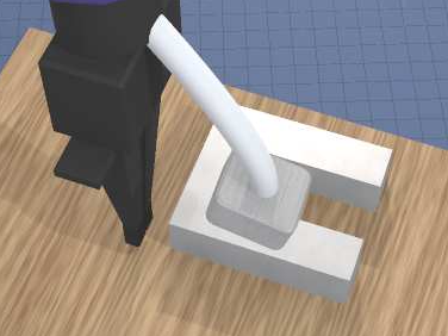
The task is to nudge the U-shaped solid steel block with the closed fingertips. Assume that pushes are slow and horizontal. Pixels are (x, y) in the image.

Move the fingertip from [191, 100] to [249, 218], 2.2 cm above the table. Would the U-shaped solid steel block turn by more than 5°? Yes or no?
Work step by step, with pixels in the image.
In the image, it goes mostly down.
The center of mass is at [273, 196]. Projected to the push's height, it's at [273, 188].
The push's line passes left of the center of mass.
Pushing down, left of the center of mass, turns it counterclockwise.
Answer: Yes
